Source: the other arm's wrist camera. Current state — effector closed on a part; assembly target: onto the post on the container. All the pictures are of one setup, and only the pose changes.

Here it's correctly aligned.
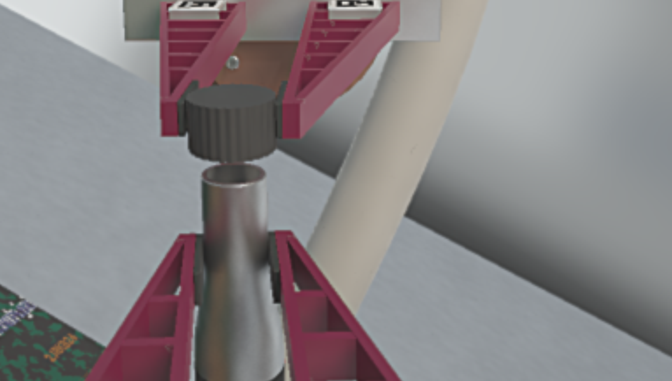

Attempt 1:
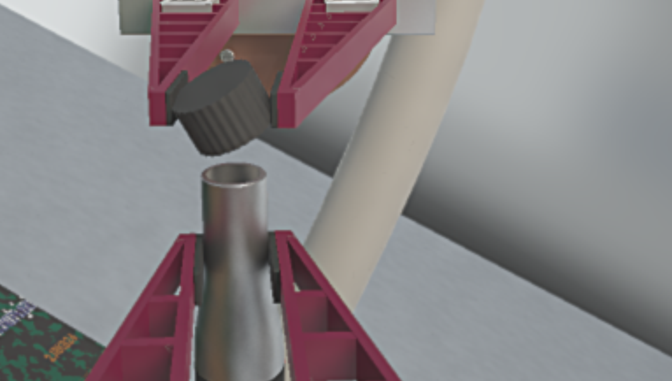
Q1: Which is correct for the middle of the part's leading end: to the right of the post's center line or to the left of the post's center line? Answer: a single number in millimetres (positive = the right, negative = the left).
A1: 0.9
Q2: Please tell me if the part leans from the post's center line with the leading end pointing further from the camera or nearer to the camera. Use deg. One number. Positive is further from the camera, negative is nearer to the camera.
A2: 9
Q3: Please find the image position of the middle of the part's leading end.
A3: [236, 128]
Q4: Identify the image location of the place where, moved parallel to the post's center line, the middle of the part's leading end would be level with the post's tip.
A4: [237, 170]
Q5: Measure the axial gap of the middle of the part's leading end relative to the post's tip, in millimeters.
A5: 9.4 mm

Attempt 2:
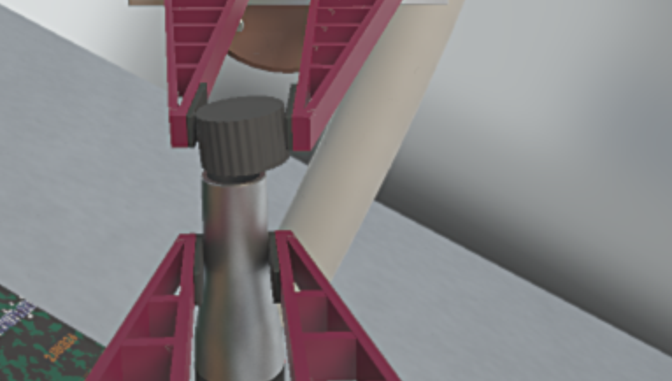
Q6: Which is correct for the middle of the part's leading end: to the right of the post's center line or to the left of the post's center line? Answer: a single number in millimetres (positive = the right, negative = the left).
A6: 2.6
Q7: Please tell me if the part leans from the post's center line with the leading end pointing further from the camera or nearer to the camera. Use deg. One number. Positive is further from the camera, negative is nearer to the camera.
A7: -1
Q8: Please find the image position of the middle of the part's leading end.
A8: [245, 160]
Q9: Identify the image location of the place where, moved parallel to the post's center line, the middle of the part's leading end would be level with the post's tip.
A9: [245, 175]
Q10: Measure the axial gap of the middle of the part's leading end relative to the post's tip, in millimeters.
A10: 3.4 mm
